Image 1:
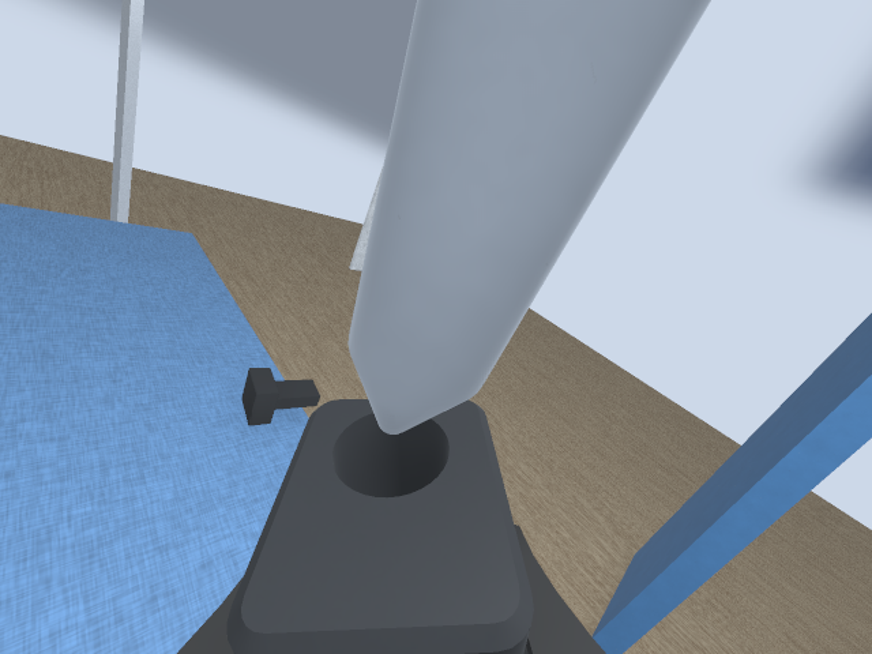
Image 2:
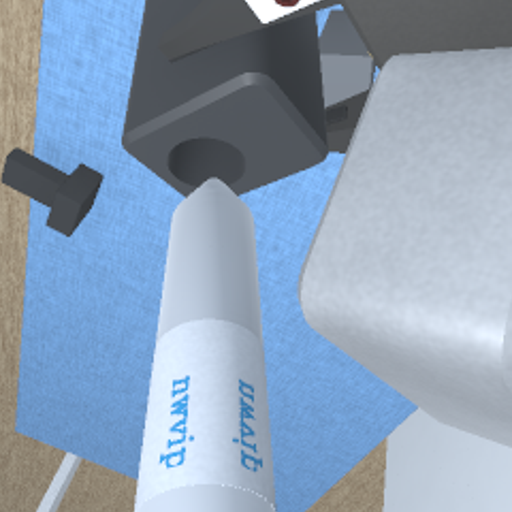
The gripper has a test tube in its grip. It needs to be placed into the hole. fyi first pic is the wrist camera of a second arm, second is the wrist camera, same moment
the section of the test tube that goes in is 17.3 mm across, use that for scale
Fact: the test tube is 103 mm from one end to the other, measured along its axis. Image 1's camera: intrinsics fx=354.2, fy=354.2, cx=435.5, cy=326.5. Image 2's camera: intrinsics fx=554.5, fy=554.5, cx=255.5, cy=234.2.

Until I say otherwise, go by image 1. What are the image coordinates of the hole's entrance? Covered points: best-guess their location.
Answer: (391, 447)
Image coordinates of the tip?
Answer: (392, 421)
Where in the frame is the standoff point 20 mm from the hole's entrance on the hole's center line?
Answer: (386, 341)
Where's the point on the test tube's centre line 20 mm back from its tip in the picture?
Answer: (431, 321)
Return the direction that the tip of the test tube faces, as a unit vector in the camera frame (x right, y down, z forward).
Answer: [-0.30, 0.74, 0.61]
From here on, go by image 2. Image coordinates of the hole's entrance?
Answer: (206, 164)
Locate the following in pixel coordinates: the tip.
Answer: (214, 185)
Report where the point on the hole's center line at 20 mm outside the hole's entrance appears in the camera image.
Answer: (202, 234)
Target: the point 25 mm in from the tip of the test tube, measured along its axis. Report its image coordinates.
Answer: (212, 253)
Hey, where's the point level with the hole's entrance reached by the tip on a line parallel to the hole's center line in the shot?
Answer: (215, 159)
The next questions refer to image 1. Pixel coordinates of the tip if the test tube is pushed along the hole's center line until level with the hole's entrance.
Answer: (394, 461)
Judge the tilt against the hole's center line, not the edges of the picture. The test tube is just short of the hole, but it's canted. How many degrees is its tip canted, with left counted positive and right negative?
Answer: +14°
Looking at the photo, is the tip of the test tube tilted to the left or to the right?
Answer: To the left.
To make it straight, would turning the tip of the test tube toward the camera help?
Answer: Yes
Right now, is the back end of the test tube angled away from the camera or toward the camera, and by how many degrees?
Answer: Toward the camera, 15 degrees
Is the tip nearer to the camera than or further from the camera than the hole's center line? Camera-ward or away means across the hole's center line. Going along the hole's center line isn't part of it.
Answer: Nearer
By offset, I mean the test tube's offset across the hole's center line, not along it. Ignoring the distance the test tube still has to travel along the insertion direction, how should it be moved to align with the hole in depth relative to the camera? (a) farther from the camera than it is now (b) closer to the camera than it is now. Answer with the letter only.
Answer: a
